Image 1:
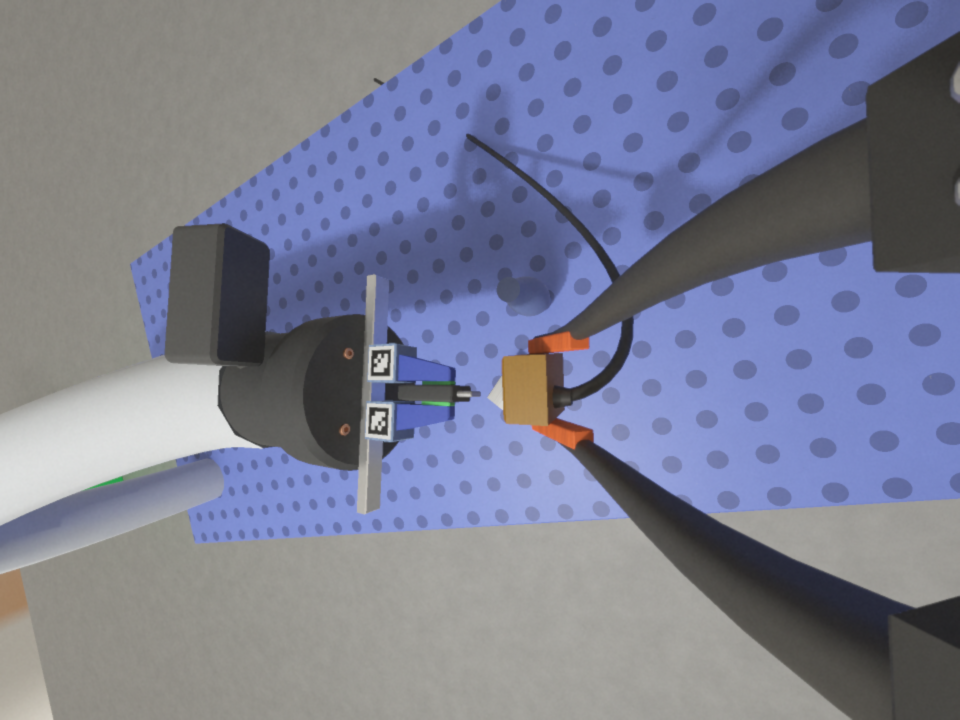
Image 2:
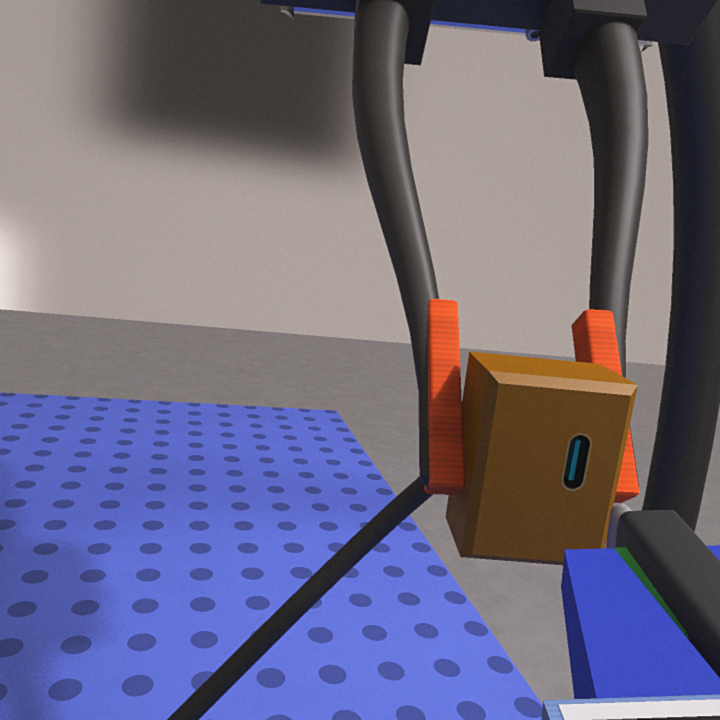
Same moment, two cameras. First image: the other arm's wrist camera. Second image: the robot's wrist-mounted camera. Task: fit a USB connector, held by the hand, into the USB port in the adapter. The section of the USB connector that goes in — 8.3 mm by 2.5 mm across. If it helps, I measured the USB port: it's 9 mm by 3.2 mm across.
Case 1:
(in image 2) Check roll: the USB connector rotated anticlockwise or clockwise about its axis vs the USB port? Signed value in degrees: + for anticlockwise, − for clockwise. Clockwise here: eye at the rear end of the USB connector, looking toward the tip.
+7
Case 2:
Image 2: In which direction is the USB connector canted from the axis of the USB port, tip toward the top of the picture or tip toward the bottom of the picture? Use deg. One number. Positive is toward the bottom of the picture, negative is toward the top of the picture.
-6
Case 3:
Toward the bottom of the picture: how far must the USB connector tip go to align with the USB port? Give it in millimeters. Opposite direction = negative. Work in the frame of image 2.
-3
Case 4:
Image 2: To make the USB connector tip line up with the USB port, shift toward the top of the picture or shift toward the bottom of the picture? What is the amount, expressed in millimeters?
up, 3 mm
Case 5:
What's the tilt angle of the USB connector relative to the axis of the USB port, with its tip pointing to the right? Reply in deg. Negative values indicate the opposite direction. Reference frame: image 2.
0
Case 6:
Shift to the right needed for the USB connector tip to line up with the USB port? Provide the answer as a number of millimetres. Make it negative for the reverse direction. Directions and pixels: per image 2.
+1
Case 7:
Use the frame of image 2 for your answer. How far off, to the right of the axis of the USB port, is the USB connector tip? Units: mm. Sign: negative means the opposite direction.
-1
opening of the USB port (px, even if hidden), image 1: [512, 396]
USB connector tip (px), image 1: [476, 394]
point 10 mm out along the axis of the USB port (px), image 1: [488, 395]
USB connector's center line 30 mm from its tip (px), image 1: [418, 392]
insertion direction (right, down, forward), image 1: [0.92, -0.02, -0.39]
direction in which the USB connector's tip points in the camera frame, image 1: [0.87, -0.02, -0.49]
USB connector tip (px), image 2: [616, 529]
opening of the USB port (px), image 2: [576, 462]
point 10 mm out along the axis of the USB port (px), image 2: [602, 488]
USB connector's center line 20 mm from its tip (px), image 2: [694, 639]
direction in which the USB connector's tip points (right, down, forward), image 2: [-0.02, -0.32, 0.95]
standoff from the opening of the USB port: 17 mm
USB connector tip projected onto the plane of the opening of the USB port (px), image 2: [571, 480]
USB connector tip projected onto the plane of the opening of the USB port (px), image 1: [515, 394]
